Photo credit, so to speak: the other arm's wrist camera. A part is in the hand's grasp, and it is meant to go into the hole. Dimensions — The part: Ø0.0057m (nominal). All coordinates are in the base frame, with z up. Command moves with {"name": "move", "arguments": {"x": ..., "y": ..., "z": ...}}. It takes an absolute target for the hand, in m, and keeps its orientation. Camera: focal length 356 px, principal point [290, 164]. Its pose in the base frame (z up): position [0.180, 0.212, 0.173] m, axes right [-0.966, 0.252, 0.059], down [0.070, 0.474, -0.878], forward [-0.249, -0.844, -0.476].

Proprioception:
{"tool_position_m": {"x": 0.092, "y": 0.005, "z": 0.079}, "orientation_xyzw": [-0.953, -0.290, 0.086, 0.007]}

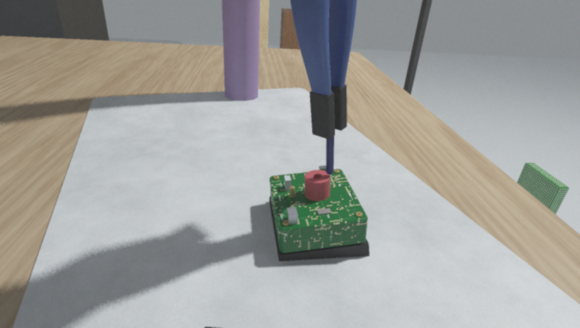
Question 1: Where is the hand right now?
{"x": 0.092, "y": 0.005, "z": 0.079}
